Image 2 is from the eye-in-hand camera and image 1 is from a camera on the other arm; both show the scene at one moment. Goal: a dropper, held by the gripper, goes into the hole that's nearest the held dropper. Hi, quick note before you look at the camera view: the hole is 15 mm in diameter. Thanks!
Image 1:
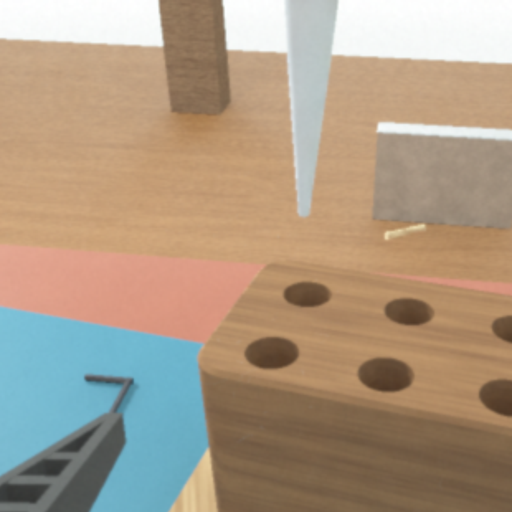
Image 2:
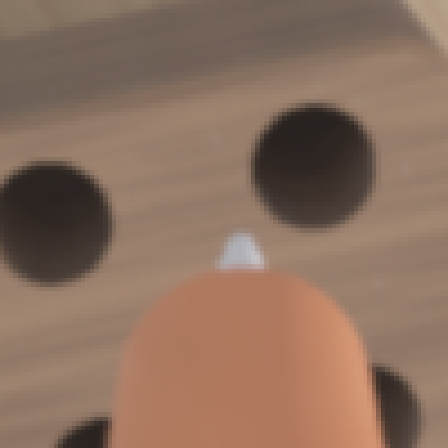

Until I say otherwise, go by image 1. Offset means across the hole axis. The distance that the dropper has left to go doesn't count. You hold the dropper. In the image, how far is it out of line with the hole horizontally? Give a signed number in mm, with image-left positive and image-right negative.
-9 mm
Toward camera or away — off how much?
6 mm toward the camera.
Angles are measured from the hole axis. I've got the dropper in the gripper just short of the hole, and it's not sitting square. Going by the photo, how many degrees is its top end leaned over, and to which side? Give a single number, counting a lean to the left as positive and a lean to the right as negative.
-2°
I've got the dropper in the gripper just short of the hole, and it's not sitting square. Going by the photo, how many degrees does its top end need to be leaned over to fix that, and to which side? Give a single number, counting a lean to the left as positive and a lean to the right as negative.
2°
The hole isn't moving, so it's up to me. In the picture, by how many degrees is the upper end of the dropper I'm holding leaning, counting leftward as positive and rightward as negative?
-2°
